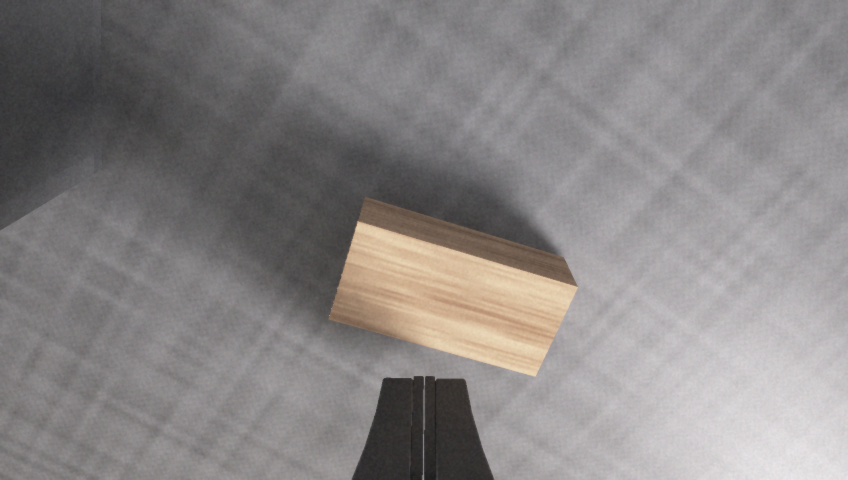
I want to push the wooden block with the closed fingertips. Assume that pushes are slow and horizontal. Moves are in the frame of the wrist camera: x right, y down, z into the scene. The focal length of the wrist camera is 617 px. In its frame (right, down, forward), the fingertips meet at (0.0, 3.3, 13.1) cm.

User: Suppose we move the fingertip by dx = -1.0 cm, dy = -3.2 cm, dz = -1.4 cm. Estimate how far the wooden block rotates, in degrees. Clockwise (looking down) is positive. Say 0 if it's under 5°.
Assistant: 33
